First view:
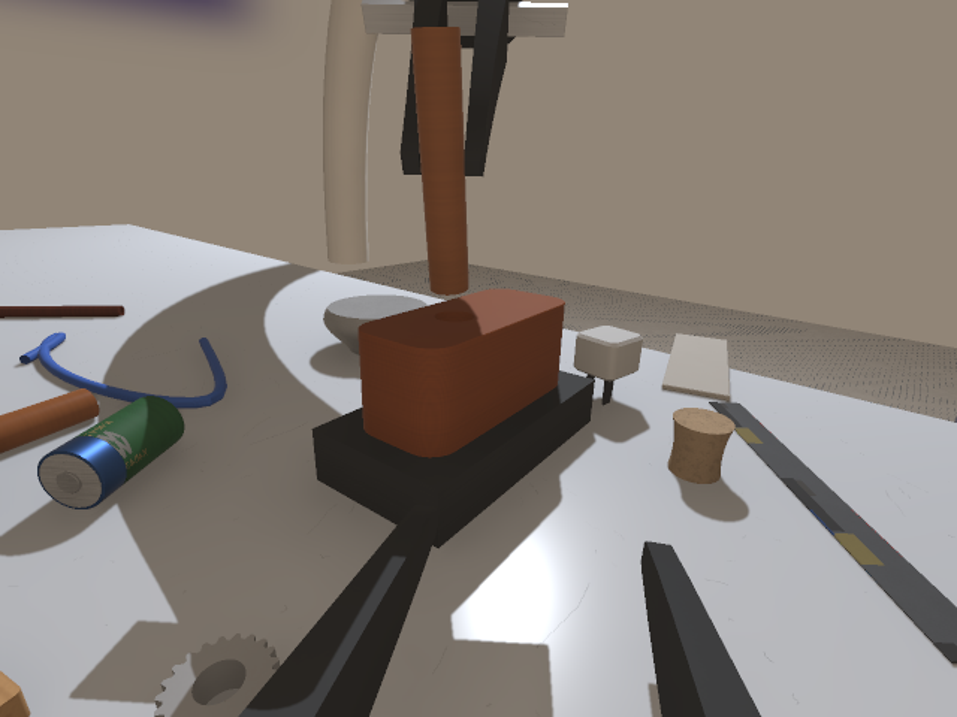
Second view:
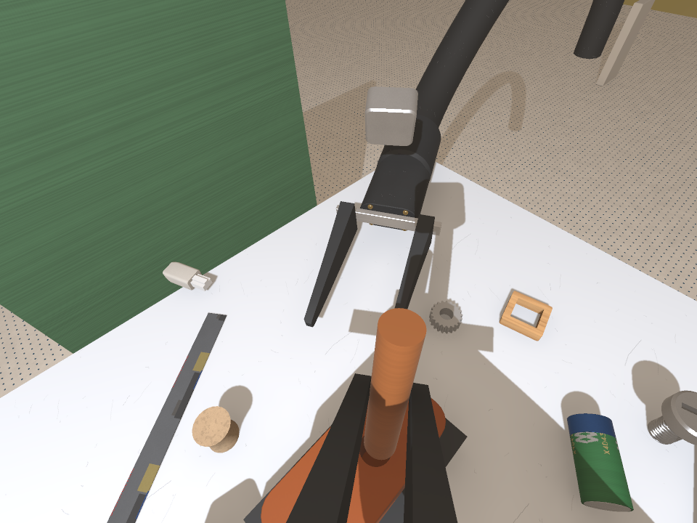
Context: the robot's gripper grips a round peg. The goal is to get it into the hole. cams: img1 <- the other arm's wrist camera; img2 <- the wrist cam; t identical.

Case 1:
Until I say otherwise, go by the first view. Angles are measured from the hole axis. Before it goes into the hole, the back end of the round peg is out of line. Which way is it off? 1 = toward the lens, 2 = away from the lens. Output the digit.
1

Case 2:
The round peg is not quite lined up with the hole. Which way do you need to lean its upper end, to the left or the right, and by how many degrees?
To the right, 3°

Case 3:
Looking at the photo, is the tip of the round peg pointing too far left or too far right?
It's pointing too far right.

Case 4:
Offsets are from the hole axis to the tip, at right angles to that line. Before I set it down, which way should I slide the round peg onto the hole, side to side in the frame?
Right

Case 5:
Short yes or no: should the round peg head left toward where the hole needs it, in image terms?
No

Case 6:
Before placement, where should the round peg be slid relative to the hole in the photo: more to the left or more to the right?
It should be slid more to the right.
